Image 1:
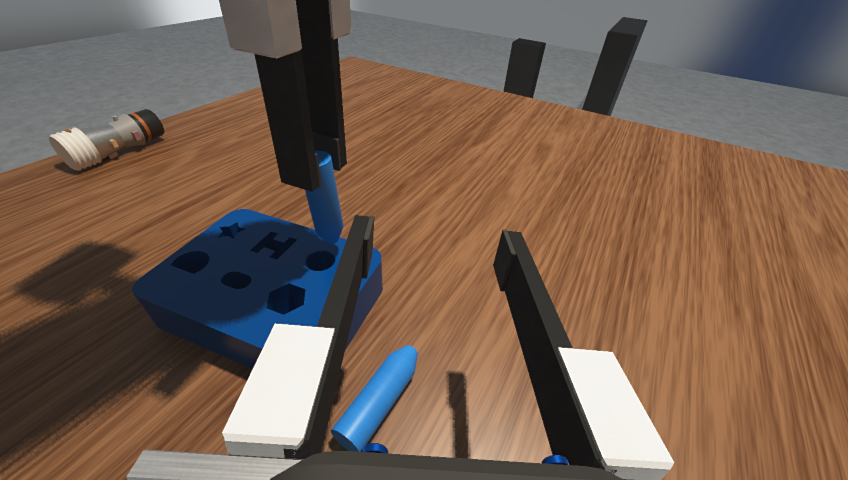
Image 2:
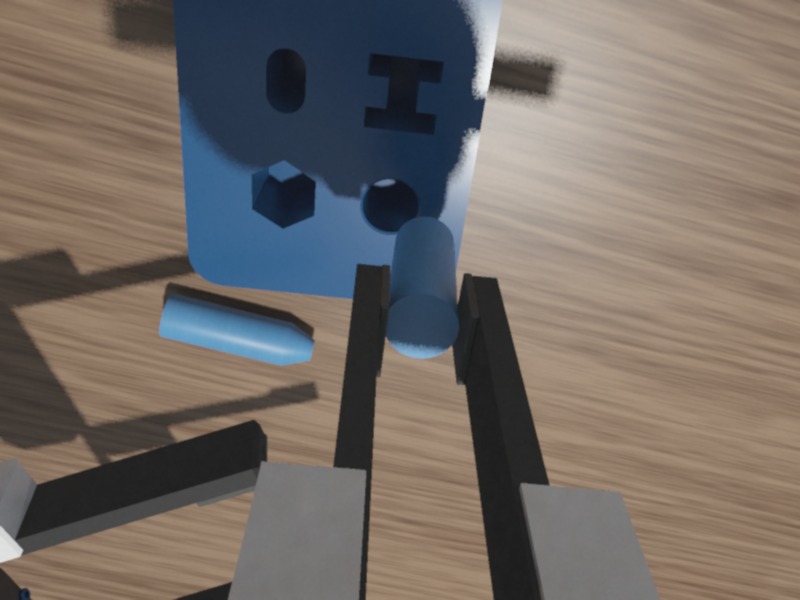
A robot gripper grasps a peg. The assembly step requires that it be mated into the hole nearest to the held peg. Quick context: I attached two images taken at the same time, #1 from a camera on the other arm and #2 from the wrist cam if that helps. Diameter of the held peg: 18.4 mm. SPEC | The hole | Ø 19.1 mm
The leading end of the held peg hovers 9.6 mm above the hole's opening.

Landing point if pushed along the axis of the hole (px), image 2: x=424, y=218
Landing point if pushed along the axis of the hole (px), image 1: x=333, y=250
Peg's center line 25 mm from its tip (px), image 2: x=423, y=263

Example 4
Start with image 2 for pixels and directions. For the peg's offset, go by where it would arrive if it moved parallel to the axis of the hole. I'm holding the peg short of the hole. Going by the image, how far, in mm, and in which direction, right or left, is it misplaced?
11.6 mm, right

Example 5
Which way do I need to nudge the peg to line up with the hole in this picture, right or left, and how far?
Left, 11.6 mm
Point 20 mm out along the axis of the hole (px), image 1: x=315, y=237
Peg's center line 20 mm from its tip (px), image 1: x=326, y=216
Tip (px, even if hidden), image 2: x=425, y=230
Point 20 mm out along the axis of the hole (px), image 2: x=388, y=232
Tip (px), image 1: x=332, y=239

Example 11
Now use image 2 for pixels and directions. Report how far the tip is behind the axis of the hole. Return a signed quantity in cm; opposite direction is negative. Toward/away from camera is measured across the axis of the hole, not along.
0.40

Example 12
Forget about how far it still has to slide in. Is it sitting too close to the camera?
No
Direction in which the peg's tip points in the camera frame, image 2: [0.05, -0.48, 0.88]
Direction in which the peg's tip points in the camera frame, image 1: [-0.01, 0.74, 0.67]
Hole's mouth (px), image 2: x=390, y=207

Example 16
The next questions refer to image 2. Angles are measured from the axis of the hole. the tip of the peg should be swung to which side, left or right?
left
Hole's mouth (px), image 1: x=320, y=260

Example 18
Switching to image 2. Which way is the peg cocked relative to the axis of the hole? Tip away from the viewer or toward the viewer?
Away

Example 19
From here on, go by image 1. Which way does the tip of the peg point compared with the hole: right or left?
Right

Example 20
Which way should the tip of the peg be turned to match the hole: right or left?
Left

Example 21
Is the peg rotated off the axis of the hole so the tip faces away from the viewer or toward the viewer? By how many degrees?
0°
